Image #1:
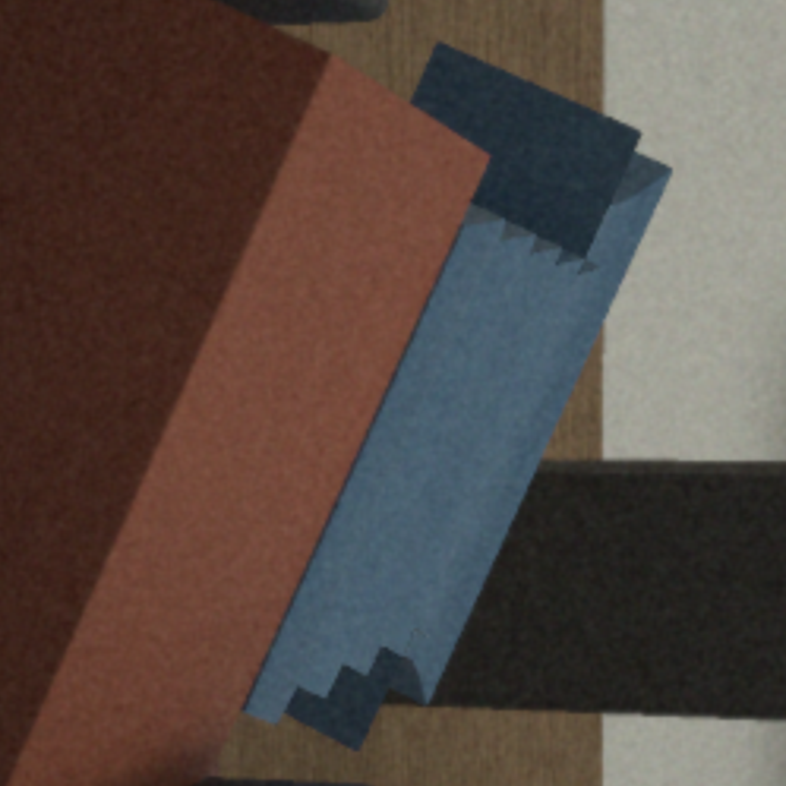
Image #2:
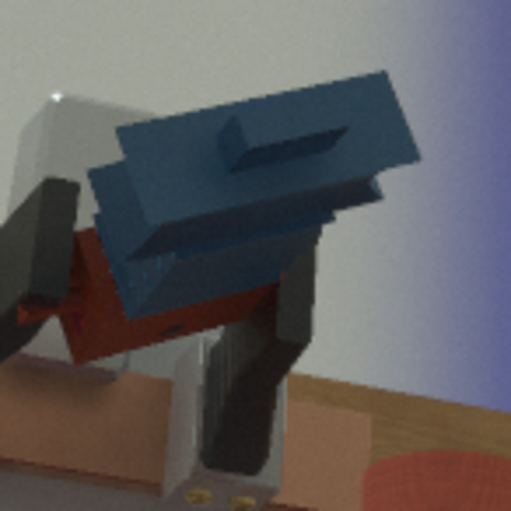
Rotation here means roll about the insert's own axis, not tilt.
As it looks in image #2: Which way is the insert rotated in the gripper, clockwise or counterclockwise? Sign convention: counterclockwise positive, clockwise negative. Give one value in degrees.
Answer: 25

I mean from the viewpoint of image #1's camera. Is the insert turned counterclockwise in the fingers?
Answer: no

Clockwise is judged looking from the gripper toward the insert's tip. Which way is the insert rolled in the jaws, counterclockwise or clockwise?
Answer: clockwise
